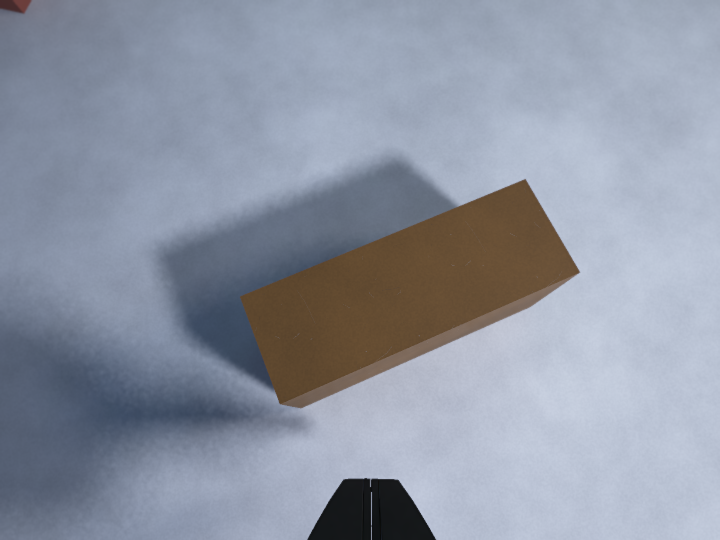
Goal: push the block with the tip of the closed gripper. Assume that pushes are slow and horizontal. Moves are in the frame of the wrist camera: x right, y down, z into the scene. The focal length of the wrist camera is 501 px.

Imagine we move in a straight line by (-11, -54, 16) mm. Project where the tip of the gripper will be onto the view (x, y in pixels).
(341, 318)

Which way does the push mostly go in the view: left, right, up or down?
up

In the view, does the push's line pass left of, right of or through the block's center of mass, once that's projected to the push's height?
Left of it

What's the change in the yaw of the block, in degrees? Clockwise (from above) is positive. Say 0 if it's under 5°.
21

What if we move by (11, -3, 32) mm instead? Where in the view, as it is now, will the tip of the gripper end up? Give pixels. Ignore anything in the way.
(396, 441)

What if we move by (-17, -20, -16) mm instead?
(317, 441)

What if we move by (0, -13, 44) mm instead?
(368, 408)

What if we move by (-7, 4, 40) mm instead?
(352, 452)

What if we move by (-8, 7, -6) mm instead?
(345, 512)

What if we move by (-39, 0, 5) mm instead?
(257, 477)

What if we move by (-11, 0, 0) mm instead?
(337, 483)
